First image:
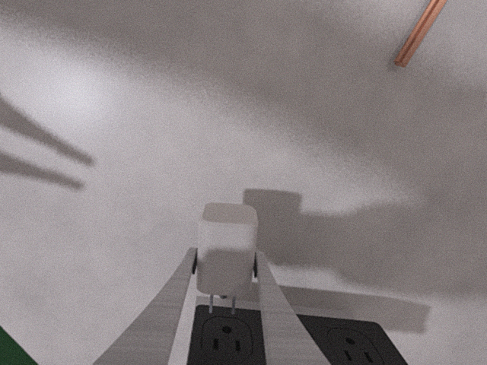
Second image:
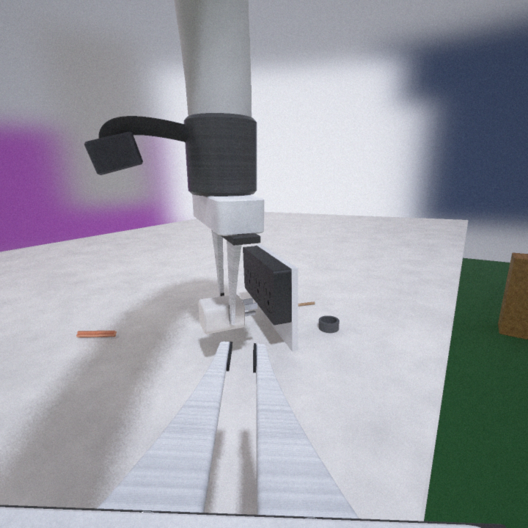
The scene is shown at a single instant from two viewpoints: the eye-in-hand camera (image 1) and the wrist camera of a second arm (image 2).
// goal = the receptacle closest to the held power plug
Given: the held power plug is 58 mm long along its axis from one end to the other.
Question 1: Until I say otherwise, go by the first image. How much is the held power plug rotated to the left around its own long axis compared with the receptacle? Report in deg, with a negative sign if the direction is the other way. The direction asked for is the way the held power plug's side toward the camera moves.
2

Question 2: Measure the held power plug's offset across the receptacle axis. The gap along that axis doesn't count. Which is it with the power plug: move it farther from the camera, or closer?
Move it closer to the camera, 6.2 mm.

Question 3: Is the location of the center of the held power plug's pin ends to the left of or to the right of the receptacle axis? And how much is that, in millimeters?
6.1 mm left

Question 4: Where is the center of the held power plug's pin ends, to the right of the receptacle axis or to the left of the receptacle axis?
left

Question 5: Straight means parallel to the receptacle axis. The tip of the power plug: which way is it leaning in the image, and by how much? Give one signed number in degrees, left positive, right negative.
-5°
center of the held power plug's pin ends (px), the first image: (222, 303)
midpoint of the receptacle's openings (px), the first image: (227, 337)
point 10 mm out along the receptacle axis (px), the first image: (229, 322)
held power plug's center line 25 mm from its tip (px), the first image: (225, 266)
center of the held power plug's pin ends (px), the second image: (255, 307)
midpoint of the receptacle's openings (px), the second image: (268, 297)
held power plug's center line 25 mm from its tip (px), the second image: (232, 311)
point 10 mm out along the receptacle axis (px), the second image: (259, 298)
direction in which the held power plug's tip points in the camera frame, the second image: [0.92, -0.11, 0.37]
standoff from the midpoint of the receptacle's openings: 16.6 mm
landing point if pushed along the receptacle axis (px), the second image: (269, 305)
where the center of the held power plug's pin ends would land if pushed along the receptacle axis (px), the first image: (218, 327)
